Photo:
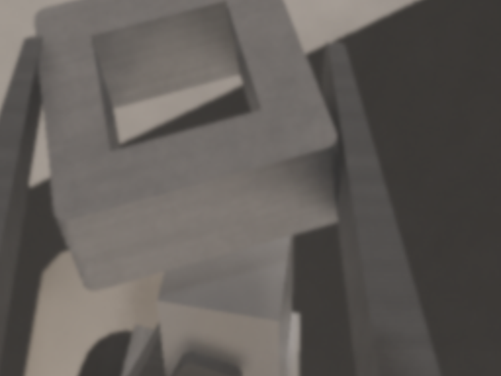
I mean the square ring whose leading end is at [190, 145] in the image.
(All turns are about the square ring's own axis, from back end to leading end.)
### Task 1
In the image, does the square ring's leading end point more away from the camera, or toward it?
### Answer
away
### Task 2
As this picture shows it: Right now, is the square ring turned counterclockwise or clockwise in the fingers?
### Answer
counterclockwise
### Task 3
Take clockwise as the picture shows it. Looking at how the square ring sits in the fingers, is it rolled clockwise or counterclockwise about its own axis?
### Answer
counterclockwise
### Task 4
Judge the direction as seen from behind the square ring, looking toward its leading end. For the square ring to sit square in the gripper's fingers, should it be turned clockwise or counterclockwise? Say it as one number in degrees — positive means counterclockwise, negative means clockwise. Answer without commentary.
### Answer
-12
